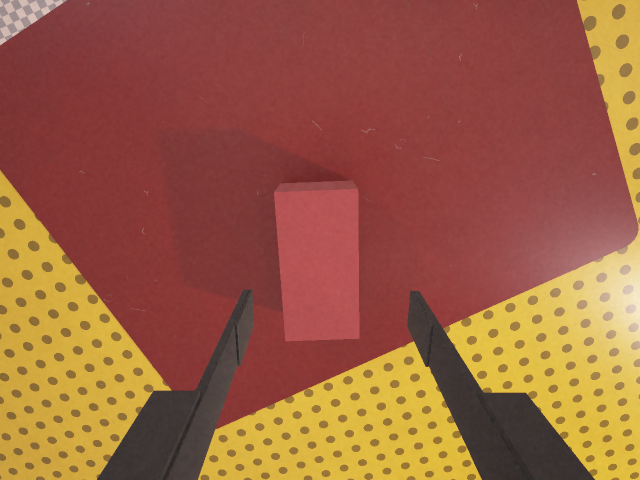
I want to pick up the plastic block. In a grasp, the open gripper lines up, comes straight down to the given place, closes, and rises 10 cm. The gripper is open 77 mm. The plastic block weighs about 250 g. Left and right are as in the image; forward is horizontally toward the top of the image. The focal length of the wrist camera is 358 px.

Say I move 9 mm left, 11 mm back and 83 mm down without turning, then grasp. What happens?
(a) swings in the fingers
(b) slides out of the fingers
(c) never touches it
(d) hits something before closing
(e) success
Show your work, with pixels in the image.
Open fingertips: [261, 266] and [367, 267]
Their height above the table: 40 mm
Way in: clear.
The fingers overlap it by 3 mm from their tips.
Width at the pads: 57 mm
Once gripped, the pads press on it head-on.
Weight: about 250 g
Center of mass: [319, 259], 1 mm horizontally from the middle of where it's gripped
The pads can hold that.
Answer: e

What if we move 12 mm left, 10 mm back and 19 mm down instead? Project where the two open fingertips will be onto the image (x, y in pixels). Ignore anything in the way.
[239, 307] and [378, 309]

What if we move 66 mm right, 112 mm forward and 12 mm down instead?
[395, 62] and [570, 64]
